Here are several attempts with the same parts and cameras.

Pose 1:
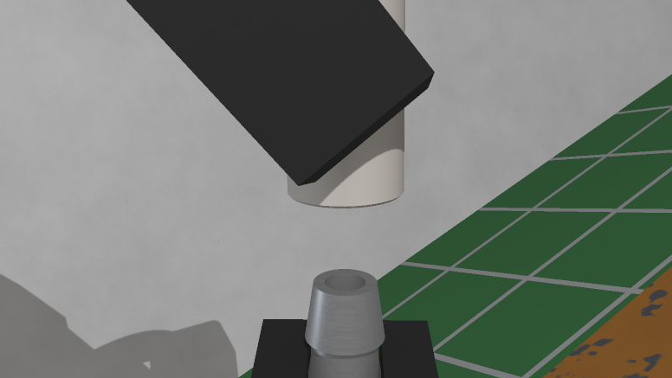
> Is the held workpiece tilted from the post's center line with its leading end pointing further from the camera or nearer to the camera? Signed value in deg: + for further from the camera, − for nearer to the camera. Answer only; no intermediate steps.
-4

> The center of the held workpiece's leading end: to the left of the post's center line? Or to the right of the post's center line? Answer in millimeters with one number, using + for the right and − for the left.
0.0

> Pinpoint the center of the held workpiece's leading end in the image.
(345, 192)

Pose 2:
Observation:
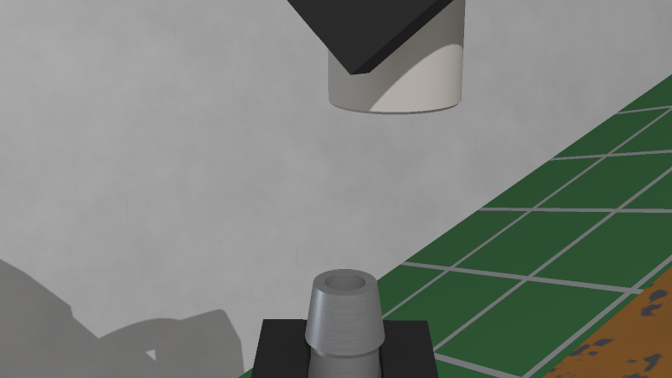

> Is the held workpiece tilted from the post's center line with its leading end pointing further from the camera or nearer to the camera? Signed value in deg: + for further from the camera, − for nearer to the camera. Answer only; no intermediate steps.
-2

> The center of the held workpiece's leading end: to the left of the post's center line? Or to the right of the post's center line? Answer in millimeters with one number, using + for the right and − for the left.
+4.9

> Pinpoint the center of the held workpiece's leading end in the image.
(394, 101)

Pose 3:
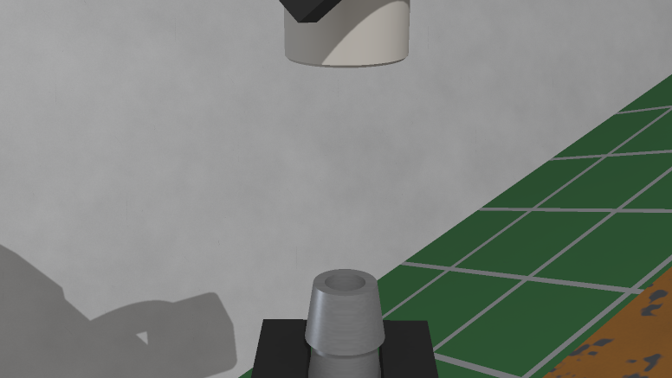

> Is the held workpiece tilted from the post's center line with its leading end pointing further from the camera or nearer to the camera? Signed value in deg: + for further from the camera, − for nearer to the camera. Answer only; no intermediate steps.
0

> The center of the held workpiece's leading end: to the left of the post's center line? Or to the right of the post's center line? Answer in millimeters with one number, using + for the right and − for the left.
0.0

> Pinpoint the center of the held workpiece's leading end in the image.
(346, 56)

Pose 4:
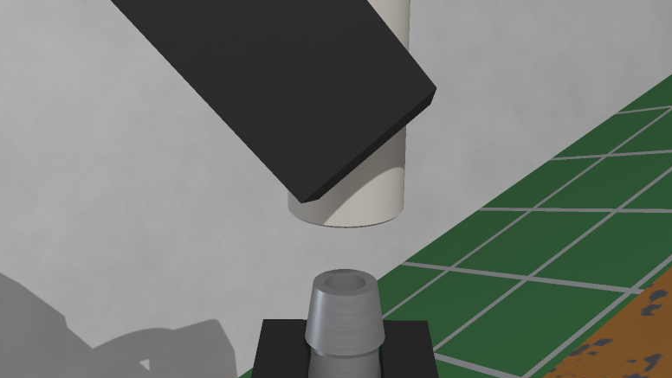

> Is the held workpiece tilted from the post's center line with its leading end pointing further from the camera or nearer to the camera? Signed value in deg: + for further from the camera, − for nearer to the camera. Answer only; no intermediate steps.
0

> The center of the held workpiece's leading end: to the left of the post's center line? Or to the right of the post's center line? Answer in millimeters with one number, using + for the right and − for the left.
0.0

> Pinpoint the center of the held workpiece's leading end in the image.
(345, 207)

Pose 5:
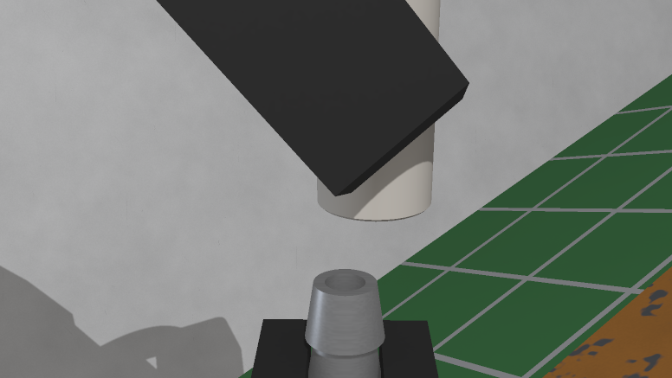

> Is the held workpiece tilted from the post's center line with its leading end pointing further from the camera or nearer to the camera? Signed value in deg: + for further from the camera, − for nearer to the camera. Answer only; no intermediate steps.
0

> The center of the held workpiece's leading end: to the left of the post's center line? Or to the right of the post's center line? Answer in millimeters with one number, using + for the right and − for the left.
+3.2

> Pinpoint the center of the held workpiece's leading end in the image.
(374, 202)
